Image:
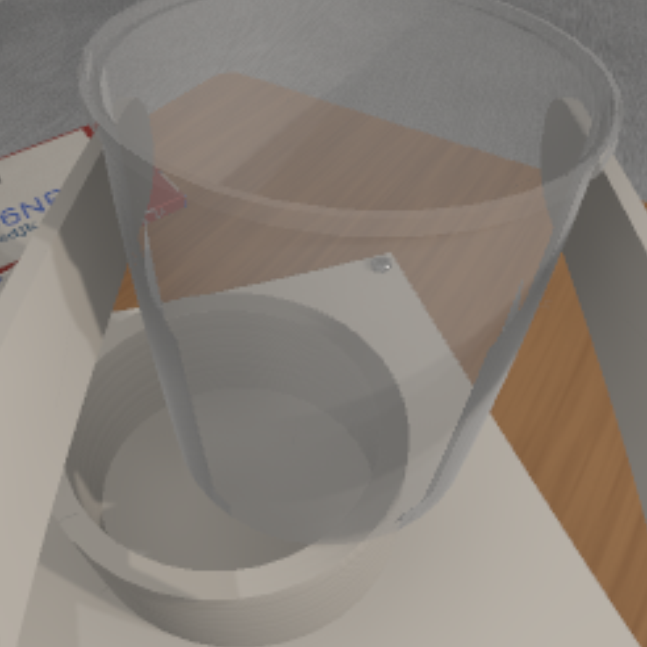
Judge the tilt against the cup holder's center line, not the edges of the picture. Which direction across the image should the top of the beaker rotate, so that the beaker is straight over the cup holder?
Left
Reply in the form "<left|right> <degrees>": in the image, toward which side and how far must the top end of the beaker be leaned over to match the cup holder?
left 4.4
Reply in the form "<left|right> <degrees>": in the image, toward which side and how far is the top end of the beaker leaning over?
right 4.4
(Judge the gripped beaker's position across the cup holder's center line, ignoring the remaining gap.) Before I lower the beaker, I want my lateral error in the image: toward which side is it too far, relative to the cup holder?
The right.
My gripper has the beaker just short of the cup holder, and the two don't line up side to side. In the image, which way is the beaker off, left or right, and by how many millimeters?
Right, 19.9 mm
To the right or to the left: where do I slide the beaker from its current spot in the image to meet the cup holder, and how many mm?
To the left, 19.9 mm
